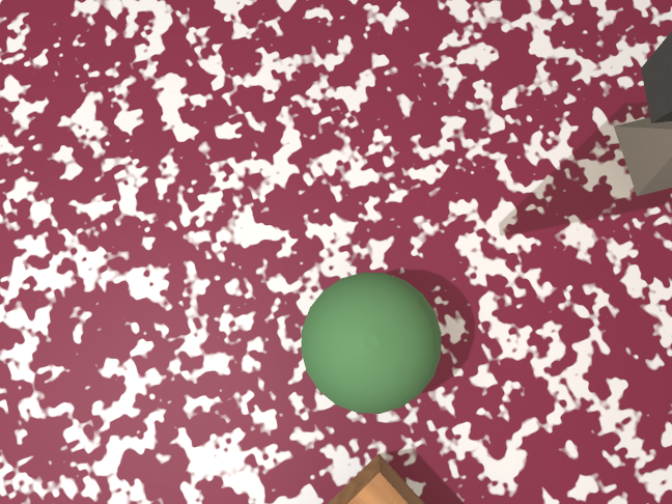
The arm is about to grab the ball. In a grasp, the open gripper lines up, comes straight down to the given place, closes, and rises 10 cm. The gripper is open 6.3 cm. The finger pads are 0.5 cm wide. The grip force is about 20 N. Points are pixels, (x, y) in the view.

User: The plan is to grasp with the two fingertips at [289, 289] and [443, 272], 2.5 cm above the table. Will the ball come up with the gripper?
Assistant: No.
